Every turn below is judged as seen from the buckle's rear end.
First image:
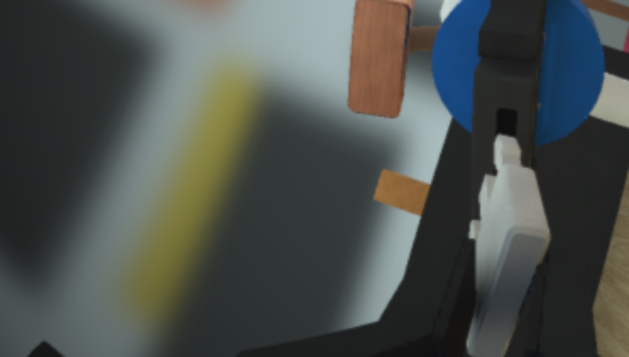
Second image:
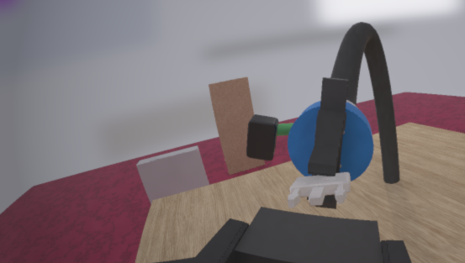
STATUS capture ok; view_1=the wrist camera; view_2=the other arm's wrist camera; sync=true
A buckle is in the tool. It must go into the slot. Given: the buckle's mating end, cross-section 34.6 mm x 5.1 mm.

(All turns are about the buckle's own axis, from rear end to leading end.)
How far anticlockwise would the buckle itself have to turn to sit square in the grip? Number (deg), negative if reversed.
13

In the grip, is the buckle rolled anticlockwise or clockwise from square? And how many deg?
Clockwise, 13°
